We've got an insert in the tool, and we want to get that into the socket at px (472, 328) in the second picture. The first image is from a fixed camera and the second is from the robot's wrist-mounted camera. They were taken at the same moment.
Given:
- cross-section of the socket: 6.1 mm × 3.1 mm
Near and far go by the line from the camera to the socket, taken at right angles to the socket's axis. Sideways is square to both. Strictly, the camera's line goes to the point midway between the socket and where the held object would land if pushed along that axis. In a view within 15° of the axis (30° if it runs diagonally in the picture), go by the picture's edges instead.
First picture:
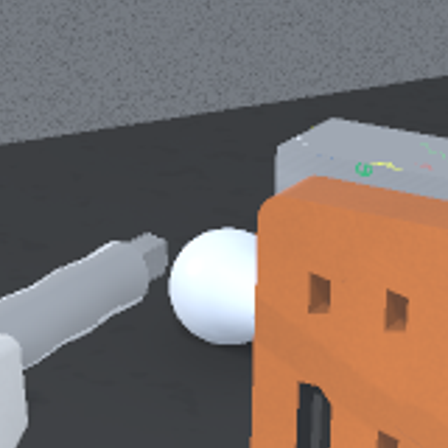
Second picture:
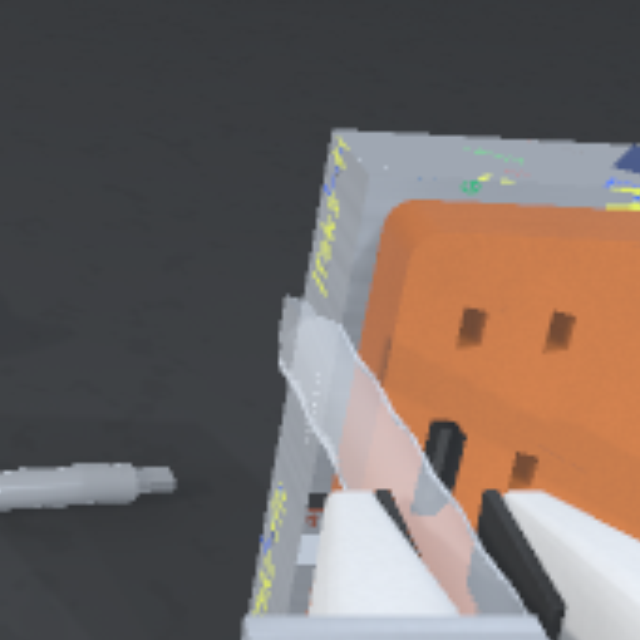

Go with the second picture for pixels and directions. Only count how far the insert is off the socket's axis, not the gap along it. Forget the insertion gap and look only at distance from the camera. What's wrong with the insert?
Too close to the camera.
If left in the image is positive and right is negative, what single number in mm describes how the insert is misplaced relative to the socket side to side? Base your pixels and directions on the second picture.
+17 mm
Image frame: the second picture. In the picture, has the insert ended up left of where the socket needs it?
Yes
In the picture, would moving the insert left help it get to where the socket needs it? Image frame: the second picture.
No
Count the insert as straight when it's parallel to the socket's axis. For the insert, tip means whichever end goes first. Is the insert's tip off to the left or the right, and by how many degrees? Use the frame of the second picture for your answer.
The left, 2°
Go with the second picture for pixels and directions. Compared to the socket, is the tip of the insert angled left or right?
Left.
